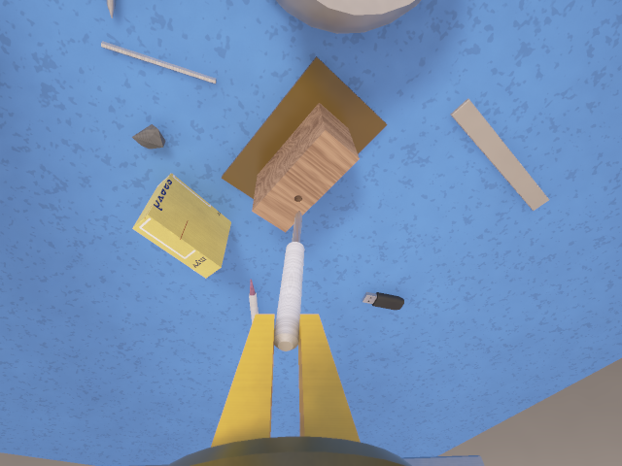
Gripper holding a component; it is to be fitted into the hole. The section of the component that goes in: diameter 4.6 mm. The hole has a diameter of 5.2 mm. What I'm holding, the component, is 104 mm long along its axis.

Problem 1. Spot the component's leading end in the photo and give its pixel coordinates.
[299, 210]
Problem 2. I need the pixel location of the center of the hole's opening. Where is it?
[298, 199]
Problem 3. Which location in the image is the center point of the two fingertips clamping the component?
[286, 326]
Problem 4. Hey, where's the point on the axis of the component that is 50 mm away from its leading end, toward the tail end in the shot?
[294, 258]
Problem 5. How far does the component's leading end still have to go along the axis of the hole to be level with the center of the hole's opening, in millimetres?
17 mm
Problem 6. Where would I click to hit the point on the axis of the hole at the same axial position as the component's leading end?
[298, 213]
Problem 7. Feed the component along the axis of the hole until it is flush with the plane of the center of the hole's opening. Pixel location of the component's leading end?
[298, 196]
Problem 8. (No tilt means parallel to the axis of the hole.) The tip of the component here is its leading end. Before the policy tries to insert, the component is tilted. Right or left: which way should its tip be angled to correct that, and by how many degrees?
Left, 4 degrees
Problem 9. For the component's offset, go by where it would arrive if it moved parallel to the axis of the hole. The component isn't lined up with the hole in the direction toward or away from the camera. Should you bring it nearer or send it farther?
Farther
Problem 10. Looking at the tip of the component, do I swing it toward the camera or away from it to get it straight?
Toward
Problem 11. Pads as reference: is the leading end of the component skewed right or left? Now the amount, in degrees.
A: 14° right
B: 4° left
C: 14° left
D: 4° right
D
